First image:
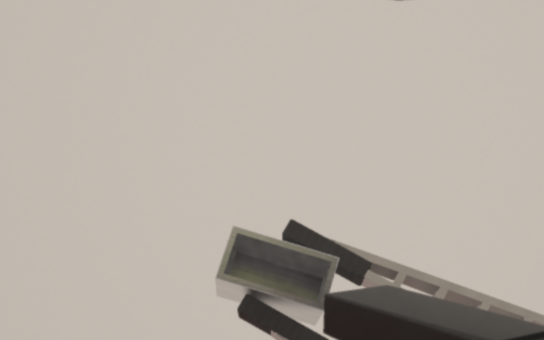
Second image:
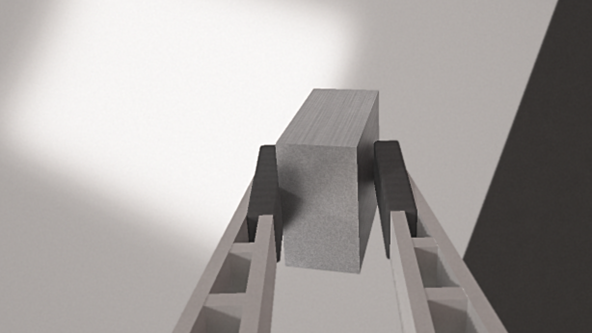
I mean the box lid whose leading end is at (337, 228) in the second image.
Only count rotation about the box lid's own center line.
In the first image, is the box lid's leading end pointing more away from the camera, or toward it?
toward

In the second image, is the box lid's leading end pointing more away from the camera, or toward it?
away

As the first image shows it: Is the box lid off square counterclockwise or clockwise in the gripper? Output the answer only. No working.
counterclockwise
